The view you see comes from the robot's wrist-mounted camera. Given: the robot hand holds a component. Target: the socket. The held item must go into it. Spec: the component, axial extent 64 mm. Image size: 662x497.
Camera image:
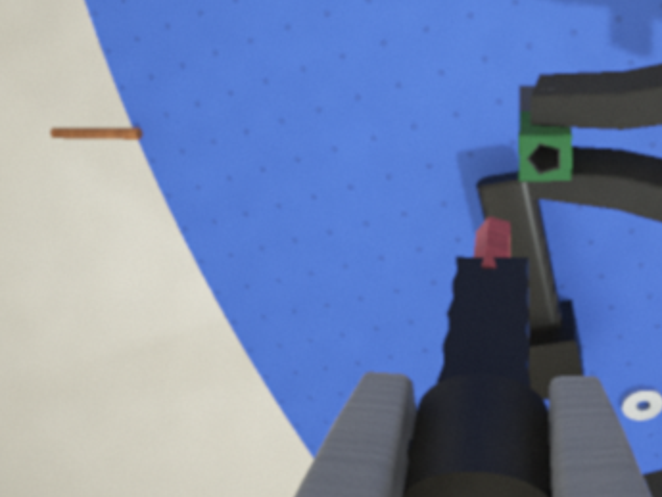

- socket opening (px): (545, 159)
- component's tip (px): (495, 230)
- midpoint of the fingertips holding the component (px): (482, 415)
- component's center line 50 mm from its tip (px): (482, 425)
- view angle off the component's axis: 32°
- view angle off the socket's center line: 26°
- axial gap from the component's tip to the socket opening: 28 mm
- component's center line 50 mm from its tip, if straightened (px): (482, 425)
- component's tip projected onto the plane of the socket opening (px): (499, 167)
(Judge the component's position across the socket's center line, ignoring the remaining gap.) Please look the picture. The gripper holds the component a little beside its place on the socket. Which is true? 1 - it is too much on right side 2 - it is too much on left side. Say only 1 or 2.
2
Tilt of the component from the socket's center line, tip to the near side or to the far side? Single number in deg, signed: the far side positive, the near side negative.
0
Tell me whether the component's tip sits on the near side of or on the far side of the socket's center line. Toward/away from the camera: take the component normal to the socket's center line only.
far side
